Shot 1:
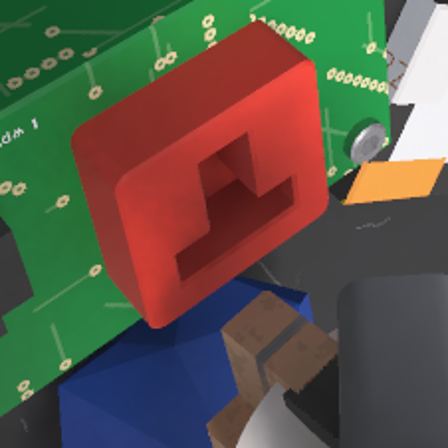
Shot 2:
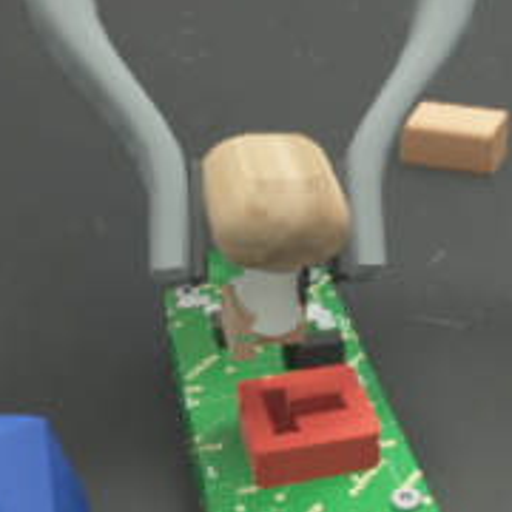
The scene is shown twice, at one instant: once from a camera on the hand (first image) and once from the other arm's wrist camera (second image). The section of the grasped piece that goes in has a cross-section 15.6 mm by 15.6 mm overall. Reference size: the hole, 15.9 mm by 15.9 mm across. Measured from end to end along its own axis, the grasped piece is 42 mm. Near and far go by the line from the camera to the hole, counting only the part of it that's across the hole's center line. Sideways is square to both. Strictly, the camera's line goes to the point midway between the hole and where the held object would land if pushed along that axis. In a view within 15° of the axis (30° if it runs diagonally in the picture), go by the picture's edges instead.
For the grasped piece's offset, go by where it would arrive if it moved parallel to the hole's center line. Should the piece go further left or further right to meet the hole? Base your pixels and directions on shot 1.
right
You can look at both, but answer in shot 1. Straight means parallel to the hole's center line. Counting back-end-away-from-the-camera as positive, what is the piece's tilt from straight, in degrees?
-3 degrees
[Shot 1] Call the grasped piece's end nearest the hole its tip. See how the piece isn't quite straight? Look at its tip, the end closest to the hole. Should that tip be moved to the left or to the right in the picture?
Right
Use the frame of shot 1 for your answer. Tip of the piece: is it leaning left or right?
Left.
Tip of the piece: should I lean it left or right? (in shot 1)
Right.
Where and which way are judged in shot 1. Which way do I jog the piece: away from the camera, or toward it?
toward
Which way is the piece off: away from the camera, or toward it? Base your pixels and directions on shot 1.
away
